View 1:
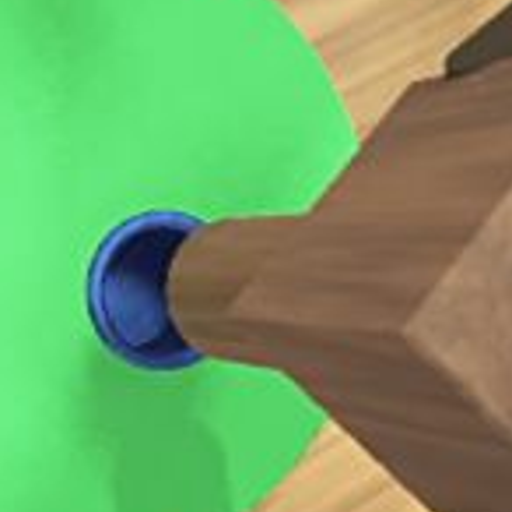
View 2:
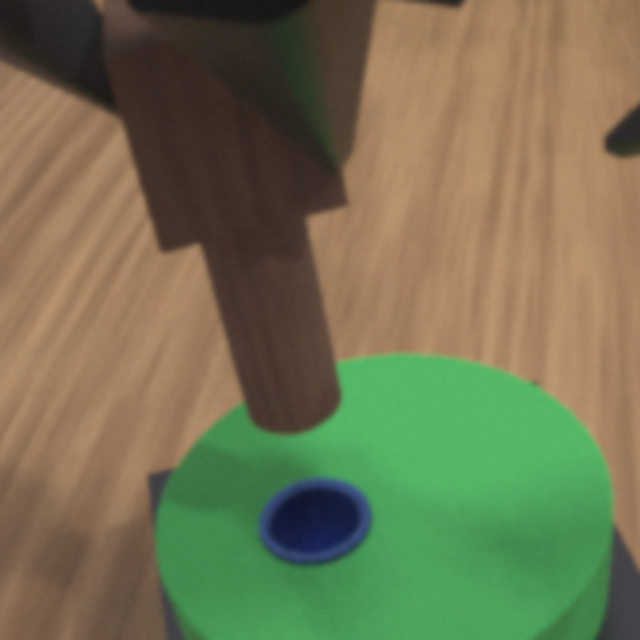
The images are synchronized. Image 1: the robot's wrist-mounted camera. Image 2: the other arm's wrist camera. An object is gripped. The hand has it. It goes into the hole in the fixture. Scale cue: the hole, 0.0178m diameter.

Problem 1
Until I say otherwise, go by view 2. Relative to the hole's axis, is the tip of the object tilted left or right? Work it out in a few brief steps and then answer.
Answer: Tip at (296, 407)
50 mm back along its center line: (236, 158)
If it were straight, that would be at (245, 157)
The difference has a component of 9.3 px left
At about 6.69 px/mm, that's 9.3 / 6.69 = 1.4 mm
Its tail end leans asin(1.4 / 50) = 2° that way, so its tip points right
So: Right

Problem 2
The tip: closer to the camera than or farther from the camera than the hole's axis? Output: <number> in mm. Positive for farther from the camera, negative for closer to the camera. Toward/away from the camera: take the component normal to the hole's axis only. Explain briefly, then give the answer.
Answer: View 2: tip at (296, 407), hole at (314, 516)
View 1: tip at (230, 289), hole at (166, 290)
Let g be the gap along the axis, d the offset away from view 2's camera, and s the offset to the right in view 2
s ≈ 0.9 mm
In view 2 it looks 19.5 mm out along the axis: 0.7 g + 0.71 d = 19.5
In view 1 it looks 7.6 mm out along the axis: 0.33 g - 0.65 d - 0.69 s = 7.6
Solving: g = 26.9 mm, d = 1.0 mm
So: 1.0

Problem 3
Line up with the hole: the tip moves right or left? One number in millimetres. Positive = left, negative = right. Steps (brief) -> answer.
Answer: Tip at (296, 407), hole at (314, 516)
Gap along the axis ≈ 26.9 mm
Pushed straight in, it lands at (318, 512)
Its miss has a component of 4.9 px right
Scale that way ≈ 5.14 px/mm
Offset = 4.9 / 5.14 = 1.0 mm
So: 1.0

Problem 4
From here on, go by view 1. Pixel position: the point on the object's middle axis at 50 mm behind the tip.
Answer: (450, 301)

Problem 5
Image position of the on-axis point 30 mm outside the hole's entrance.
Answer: (249, 290)

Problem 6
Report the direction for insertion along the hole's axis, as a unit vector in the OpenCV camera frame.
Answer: [-0.34, 0.00, 0.94]

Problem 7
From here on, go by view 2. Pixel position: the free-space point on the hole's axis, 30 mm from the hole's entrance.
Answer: (288, 398)

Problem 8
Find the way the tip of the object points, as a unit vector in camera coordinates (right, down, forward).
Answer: [0.11, 0.68, 0.73]

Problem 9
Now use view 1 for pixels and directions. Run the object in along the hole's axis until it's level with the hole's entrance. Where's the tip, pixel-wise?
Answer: (158, 289)
